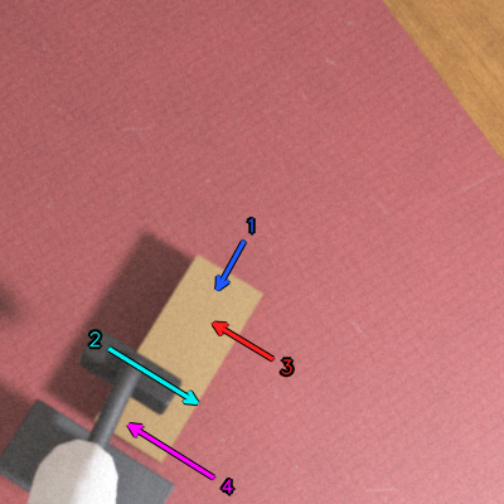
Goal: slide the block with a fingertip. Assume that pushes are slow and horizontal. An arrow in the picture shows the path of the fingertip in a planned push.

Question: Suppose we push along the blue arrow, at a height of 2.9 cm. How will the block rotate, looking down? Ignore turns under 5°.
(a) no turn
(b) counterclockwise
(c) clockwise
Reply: a
